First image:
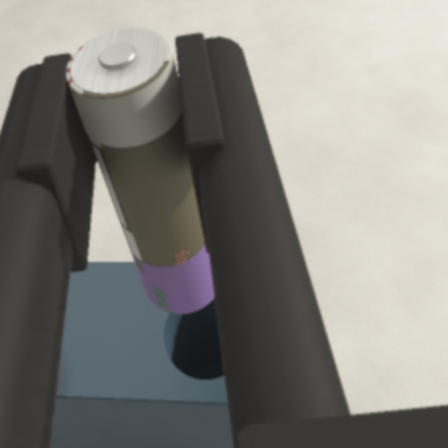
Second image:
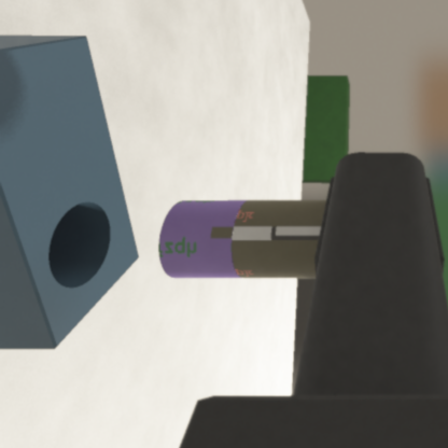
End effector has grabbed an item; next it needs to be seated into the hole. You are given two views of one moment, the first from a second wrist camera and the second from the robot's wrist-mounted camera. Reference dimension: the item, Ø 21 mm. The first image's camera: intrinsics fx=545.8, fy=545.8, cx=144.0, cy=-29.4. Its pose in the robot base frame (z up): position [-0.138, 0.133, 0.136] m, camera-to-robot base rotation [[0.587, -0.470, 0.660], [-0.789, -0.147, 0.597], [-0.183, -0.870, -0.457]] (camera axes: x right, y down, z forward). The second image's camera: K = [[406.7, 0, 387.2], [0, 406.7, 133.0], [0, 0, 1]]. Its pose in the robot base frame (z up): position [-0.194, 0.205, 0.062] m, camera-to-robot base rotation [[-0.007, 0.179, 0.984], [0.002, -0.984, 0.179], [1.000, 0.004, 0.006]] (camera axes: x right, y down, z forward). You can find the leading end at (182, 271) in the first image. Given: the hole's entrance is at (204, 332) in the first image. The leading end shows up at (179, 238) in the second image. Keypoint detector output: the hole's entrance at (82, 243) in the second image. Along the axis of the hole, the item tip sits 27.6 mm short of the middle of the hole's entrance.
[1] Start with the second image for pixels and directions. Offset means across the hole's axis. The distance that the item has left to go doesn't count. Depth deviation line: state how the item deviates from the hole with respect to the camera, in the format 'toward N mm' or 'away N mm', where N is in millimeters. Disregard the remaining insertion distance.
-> toward 1.3 mm

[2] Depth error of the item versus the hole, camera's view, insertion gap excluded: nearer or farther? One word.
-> nearer

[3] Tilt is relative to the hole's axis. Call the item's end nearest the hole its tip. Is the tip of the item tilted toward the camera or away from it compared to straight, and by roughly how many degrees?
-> Away from the camera, 2°

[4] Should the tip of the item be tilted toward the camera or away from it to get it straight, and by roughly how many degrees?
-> Toward the camera, 2°

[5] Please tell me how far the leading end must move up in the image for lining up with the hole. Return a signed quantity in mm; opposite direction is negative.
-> -1.5

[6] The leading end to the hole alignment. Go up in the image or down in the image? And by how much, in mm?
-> down, 1.5 mm
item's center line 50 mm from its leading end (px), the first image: (140, 132)
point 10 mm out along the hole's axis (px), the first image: (199, 311)
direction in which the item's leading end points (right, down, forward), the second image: [-1.00, 0.01, 0.03]
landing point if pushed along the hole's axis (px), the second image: (80, 238)
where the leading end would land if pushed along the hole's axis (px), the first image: (197, 333)

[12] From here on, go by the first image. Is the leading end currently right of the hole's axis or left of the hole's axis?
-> left

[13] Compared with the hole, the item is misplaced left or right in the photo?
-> Left
